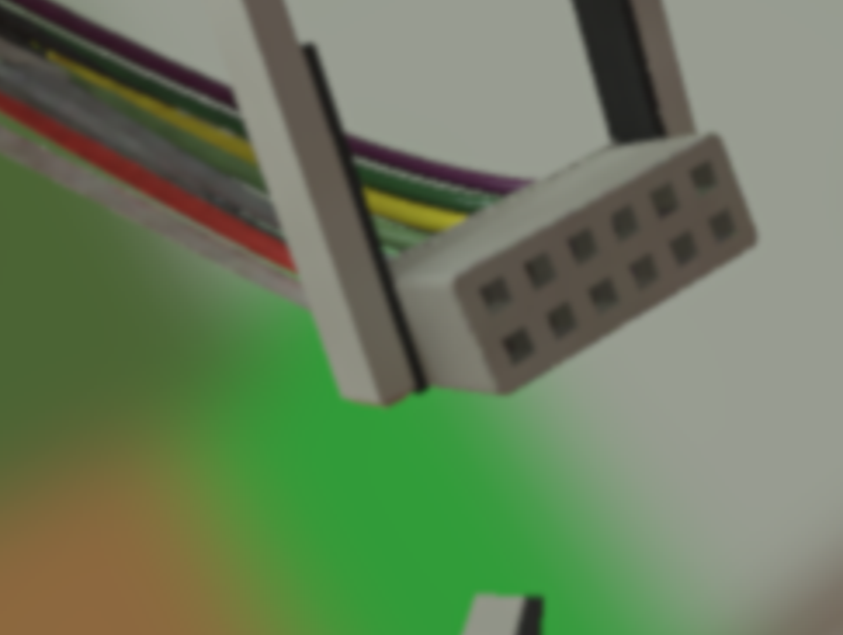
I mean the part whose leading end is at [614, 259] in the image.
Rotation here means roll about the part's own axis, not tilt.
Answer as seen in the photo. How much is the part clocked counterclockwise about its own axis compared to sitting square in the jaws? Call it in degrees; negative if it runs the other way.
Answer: 6
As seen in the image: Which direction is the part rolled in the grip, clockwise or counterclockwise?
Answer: Counterclockwise
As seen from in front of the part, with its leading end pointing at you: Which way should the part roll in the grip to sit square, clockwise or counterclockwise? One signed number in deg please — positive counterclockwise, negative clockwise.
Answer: -6
